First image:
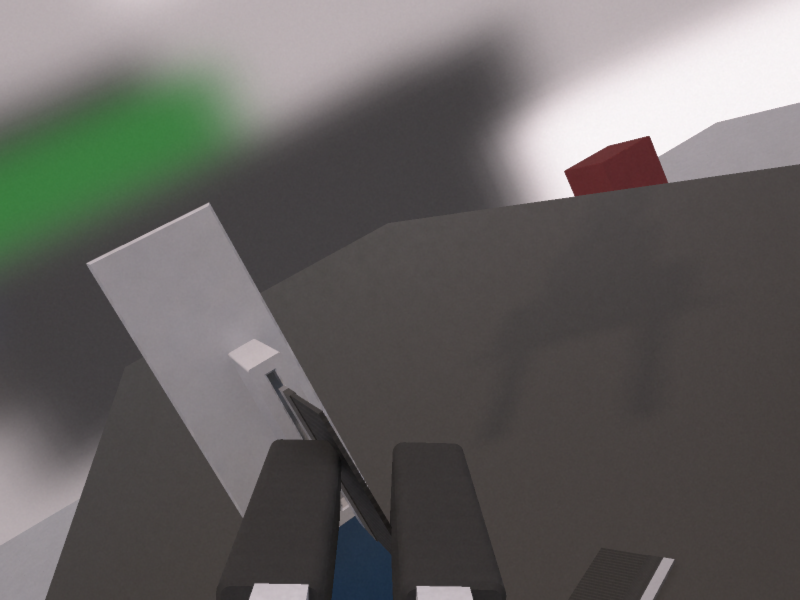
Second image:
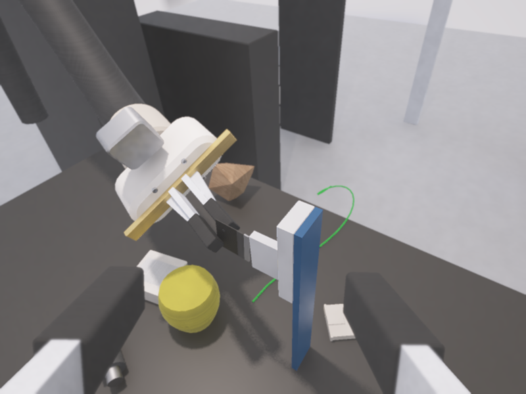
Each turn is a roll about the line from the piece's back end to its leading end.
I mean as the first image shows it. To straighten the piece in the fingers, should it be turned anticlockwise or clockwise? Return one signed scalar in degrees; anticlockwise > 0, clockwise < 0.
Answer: -32.6
